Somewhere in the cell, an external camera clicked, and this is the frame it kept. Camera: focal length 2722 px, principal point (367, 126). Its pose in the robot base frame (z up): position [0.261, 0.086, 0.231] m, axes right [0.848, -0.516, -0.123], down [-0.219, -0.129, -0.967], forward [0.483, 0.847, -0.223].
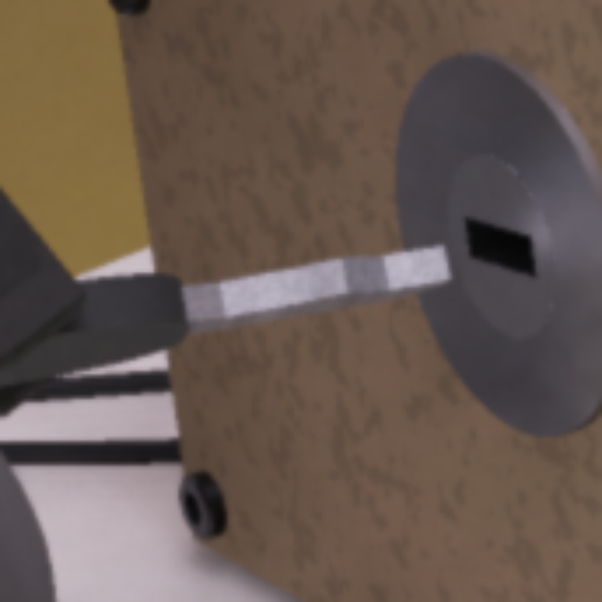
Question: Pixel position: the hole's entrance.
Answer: (500, 246)
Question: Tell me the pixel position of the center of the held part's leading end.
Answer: (444, 265)
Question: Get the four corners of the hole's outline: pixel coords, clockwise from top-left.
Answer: (464, 216), (532, 236), (537, 278), (469, 257)
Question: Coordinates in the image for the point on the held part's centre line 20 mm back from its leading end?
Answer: (195, 308)
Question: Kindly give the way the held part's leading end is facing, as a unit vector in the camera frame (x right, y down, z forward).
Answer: [0.97, -0.16, 0.17]
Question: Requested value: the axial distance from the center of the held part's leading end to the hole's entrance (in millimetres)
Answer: 4
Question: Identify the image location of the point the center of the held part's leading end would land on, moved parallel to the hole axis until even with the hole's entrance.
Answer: (483, 254)
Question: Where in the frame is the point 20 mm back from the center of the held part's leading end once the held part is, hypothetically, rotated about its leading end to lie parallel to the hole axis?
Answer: (223, 330)
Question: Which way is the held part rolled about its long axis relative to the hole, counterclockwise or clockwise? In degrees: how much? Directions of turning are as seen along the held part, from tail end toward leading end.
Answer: 24° counterclockwise
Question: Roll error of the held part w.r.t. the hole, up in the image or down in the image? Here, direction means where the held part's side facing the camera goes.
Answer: up
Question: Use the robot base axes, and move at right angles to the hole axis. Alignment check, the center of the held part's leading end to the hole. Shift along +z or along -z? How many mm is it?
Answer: 1 mm +z
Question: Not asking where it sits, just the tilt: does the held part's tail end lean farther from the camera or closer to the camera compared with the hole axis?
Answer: farther
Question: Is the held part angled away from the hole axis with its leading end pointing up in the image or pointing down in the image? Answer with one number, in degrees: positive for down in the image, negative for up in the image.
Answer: 6
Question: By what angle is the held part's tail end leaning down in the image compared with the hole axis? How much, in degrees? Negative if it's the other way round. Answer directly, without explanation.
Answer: -6
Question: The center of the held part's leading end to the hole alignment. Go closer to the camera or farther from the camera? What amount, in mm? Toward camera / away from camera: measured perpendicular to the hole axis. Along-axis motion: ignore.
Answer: 3 mm closer
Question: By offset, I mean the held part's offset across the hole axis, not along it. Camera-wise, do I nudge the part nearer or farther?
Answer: nearer
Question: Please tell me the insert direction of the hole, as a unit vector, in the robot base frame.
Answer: [1.00, 0.00, 0.00]
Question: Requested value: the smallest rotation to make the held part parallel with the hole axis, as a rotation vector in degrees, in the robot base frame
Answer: [0, 0, 20]
